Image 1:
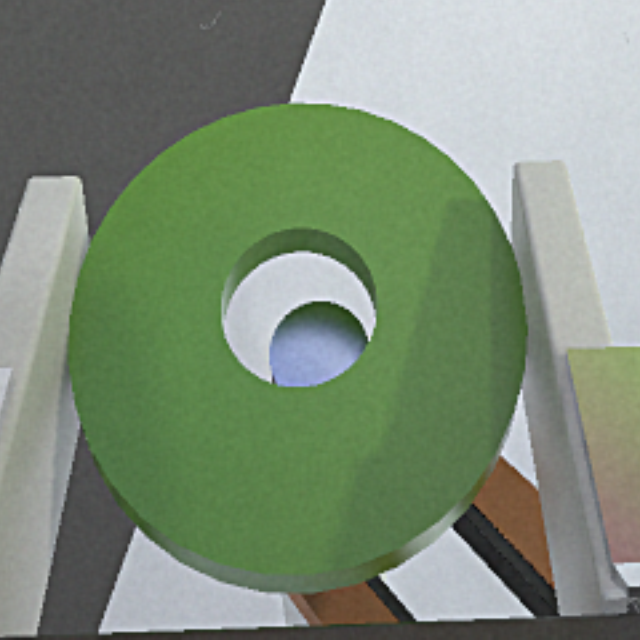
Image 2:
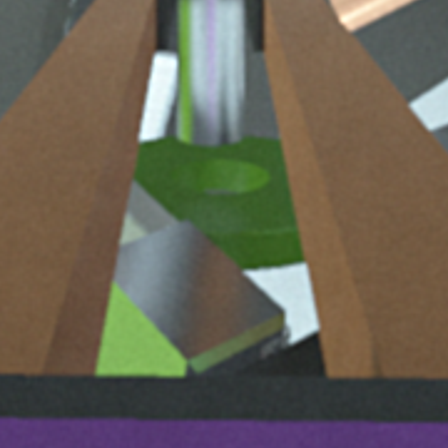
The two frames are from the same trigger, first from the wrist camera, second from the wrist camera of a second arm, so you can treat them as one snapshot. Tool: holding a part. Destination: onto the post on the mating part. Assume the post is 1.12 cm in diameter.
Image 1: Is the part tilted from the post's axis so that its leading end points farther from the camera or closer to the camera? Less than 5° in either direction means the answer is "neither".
neither
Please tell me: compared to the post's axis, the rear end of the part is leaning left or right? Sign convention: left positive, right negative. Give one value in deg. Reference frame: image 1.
-1
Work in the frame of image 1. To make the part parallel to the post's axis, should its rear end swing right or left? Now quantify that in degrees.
1° left
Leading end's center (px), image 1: (300, 327)
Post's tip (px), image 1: (319, 352)
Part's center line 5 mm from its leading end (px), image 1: (299, 304)
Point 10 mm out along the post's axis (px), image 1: (316, 309)
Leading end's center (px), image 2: (220, 175)
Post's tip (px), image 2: (210, 134)
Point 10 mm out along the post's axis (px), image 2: (210, 196)
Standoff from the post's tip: 7 mm
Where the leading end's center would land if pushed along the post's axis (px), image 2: (220, 132)
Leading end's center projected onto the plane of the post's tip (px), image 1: (302, 356)
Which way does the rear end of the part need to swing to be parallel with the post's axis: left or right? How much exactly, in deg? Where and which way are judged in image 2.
1° right
